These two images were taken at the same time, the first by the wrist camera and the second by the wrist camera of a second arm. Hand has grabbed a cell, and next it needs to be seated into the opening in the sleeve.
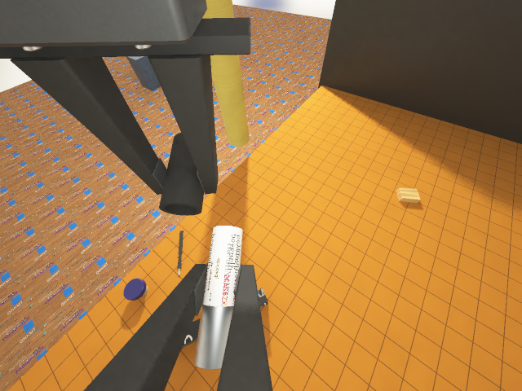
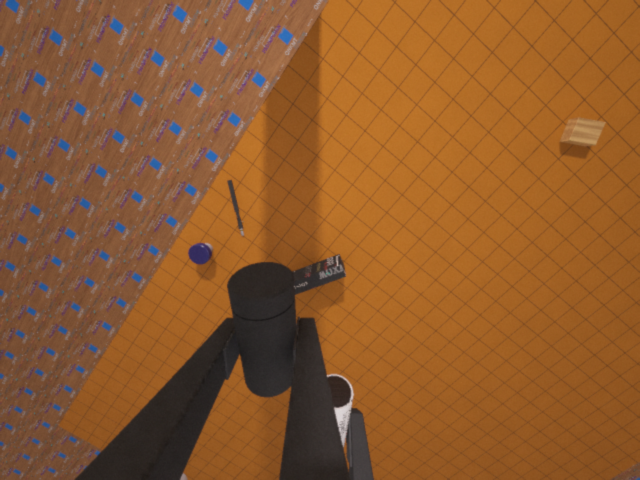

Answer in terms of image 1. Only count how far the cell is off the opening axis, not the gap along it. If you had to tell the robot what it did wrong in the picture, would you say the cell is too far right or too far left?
I'd say it's too far right.
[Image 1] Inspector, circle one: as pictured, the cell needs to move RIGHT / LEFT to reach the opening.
Left
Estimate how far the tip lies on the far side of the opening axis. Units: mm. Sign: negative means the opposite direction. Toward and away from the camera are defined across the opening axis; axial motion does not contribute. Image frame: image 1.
-11
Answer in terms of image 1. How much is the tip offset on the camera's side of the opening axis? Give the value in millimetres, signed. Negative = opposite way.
11
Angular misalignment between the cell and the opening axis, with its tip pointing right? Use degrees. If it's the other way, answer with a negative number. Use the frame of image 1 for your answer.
3.2
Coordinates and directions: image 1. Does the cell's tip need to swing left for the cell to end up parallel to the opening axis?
yes
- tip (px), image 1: [228, 228]
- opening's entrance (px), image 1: [181, 209]
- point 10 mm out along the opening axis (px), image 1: [178, 224]
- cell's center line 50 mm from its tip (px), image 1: [217, 324]
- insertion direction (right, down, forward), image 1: [-0.01, -0.91, 0.41]
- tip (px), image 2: [335, 390]
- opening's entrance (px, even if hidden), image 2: [271, 369]
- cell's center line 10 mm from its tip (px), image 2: [334, 402]
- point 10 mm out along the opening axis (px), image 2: [273, 382]
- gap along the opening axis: 14 mm
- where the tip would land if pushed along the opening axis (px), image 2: [336, 372]
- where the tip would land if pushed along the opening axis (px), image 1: [229, 208]
